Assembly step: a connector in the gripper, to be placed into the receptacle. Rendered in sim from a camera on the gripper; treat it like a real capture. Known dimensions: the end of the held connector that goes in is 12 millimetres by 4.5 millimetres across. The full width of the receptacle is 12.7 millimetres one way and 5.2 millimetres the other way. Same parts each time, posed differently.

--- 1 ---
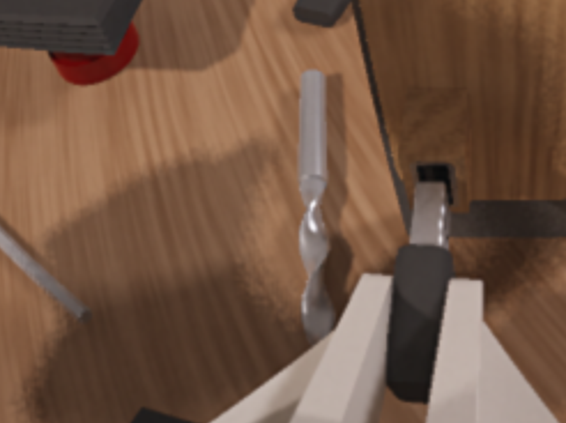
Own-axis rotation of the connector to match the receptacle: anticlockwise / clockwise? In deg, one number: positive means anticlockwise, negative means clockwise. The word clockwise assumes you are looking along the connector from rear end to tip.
0

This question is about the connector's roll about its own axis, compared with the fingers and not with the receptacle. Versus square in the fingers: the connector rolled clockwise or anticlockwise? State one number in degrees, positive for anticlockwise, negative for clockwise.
0

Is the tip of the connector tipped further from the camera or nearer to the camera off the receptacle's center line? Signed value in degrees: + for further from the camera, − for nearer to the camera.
0

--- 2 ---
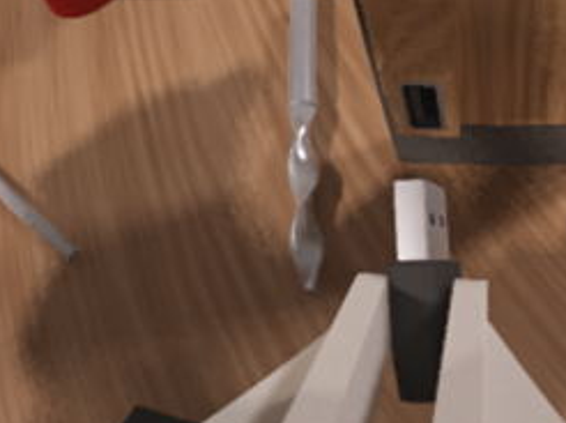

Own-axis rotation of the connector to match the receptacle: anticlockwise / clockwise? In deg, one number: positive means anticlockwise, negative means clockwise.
-10

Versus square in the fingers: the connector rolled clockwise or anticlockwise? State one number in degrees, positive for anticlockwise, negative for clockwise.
9

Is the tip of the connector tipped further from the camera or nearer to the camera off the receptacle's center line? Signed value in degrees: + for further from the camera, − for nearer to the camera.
-17

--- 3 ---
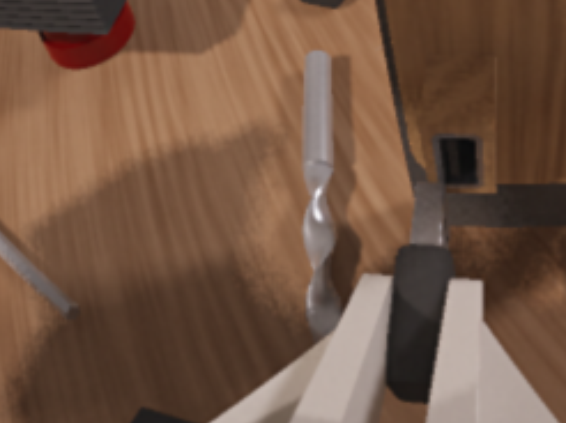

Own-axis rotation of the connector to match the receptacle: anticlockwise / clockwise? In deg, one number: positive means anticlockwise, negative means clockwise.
0

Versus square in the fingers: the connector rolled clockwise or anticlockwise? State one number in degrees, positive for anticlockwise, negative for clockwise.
0

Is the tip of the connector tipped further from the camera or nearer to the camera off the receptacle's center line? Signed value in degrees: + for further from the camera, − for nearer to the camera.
0

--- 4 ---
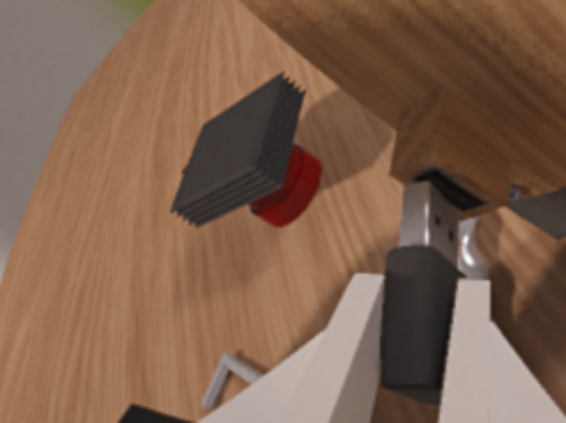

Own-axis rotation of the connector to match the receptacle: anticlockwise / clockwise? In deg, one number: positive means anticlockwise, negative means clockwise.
18

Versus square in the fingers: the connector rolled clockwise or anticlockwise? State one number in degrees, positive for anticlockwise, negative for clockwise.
19

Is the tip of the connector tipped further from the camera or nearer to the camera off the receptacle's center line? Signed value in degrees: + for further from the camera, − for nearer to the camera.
-1
